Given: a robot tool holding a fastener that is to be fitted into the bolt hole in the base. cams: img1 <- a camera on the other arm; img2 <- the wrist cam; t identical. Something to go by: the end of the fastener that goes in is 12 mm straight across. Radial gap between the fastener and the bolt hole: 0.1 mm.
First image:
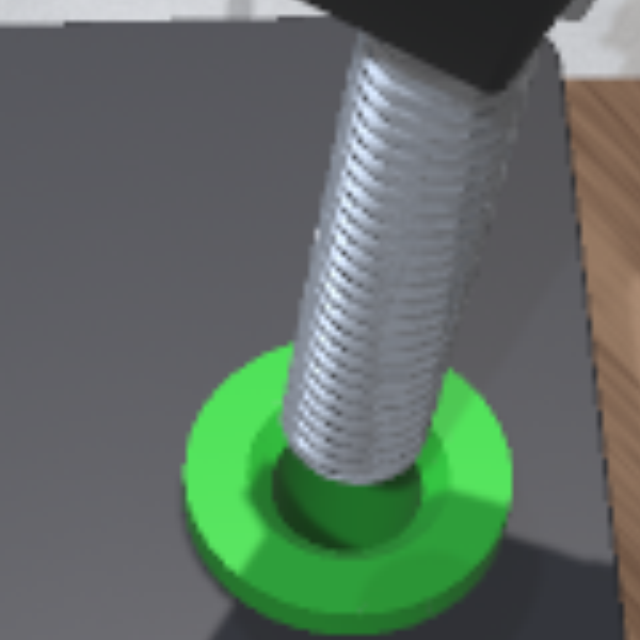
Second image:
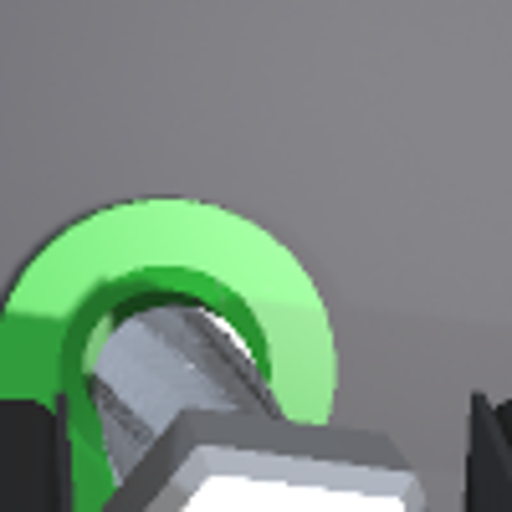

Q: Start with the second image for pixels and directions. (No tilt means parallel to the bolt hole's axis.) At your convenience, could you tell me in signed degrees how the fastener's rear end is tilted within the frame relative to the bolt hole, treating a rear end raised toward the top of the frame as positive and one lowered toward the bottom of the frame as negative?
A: -4°
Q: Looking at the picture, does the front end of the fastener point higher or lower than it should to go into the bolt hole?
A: higher
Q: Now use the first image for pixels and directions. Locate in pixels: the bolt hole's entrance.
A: [348, 472]
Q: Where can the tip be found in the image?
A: [354, 422]
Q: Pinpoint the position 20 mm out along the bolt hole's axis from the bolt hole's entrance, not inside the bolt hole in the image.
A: [364, 326]
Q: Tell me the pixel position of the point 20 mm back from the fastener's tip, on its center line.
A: [390, 276]
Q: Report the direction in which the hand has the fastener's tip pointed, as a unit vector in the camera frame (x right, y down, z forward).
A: [-0.06, 0.41, 0.91]
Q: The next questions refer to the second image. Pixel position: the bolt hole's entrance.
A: [164, 371]
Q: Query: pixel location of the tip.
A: [172, 381]
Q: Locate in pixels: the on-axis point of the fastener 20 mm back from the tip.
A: [194, 436]
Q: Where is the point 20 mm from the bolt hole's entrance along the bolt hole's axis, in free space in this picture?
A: [186, 401]
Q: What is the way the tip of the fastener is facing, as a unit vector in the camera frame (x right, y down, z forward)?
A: [-0.02, -0.21, 0.98]
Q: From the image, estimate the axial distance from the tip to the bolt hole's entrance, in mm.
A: 7.2
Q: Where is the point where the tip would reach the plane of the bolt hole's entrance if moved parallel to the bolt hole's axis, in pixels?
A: [164, 371]
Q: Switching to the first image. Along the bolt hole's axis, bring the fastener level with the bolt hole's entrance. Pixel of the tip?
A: [348, 472]
